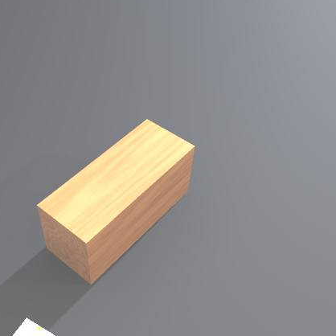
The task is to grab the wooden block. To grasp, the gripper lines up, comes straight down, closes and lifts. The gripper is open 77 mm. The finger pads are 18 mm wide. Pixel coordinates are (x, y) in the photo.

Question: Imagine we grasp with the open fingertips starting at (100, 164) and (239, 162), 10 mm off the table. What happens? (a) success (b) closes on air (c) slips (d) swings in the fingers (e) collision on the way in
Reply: c
